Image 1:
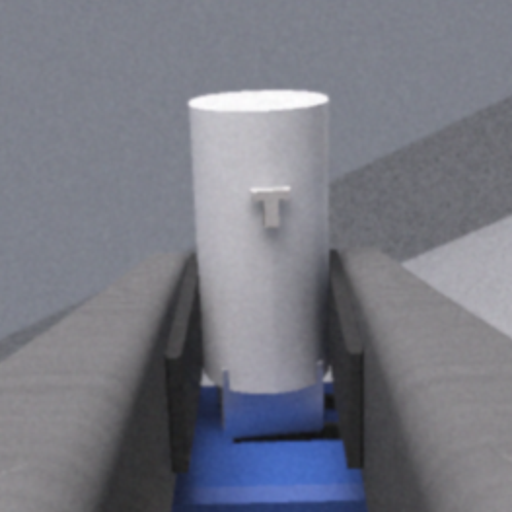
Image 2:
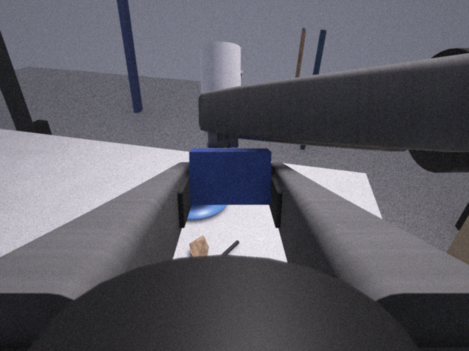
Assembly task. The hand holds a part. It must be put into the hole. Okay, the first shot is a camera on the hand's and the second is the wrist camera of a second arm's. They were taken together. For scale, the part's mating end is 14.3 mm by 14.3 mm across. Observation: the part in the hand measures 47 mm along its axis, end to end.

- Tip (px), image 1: (267, 414)
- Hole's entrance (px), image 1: (286, 417)
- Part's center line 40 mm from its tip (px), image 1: (259, 153)
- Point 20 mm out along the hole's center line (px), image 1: (282, 292)
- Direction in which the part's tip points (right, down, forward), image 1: [0.04, 0.96, 0.29]
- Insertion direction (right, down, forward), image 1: [0.04, 0.95, 0.30]
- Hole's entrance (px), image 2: (223, 148)
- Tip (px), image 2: (222, 147)
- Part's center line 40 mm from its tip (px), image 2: (220, 64)
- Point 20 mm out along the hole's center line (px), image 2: (222, 108)
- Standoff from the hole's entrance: 0.3 mm
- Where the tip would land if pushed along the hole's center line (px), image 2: (222, 148)
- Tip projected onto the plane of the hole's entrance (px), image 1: (268, 416)
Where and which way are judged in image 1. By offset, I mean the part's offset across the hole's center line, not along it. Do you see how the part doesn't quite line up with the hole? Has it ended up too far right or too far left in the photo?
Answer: It's ended up too far left.
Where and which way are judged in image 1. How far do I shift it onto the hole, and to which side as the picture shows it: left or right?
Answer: 2.8 mm to the right
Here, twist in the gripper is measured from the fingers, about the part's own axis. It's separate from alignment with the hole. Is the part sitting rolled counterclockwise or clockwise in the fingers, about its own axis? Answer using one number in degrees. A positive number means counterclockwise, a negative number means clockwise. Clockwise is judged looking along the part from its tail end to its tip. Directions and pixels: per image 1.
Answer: 8
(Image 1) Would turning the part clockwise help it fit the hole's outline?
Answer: Yes.
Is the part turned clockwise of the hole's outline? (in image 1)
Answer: No.
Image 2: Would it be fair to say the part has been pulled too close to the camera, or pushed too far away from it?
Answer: pulled
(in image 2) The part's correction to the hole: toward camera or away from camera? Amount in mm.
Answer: Away from camera, 2.8 mm.
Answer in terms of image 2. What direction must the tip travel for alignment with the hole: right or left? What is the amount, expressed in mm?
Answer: Right, 0.5 mm
